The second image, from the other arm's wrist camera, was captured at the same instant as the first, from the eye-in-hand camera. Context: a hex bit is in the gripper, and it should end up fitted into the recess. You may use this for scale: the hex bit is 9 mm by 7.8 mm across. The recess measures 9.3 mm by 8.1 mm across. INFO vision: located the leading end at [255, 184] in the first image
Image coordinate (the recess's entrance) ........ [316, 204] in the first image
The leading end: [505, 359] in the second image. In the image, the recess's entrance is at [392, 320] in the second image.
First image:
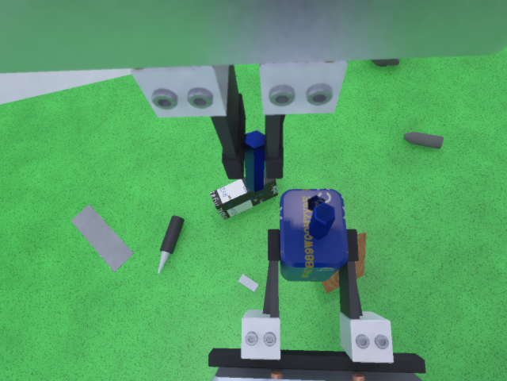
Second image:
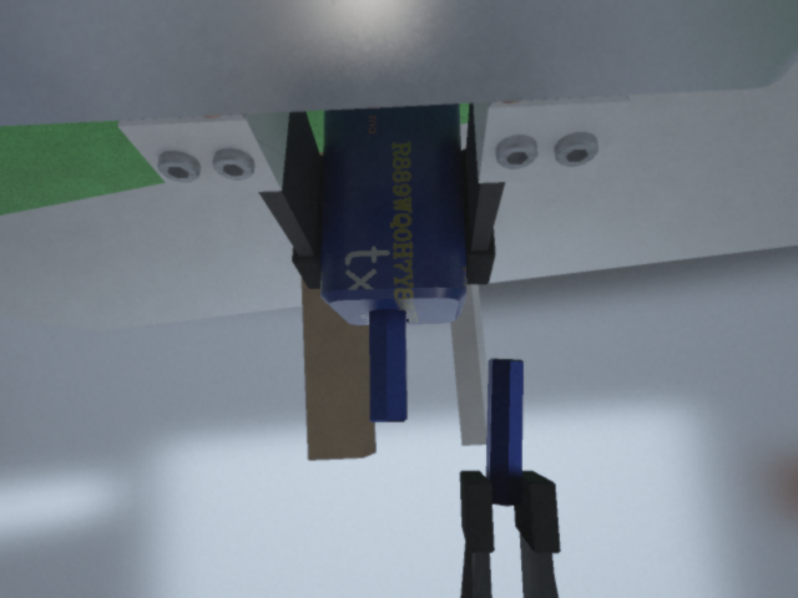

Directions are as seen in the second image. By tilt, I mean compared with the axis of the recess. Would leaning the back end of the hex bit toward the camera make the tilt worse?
No
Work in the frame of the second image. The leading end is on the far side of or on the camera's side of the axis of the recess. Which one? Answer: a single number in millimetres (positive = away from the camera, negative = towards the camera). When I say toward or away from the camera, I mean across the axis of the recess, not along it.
+7.2
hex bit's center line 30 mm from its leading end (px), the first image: [255, 146]
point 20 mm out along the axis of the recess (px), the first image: [321, 187]
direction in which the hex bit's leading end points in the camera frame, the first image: [0.01, 0.45, 0.89]
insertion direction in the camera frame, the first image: [0.07, 0.39, 0.92]
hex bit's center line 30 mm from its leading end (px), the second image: [503, 483]
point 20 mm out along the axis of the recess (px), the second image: [393, 404]
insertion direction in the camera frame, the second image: [-0.01, -0.98, 0.20]
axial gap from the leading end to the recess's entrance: 9.3 mm
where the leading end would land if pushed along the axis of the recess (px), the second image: [503, 322]
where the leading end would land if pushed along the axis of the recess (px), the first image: [256, 192]
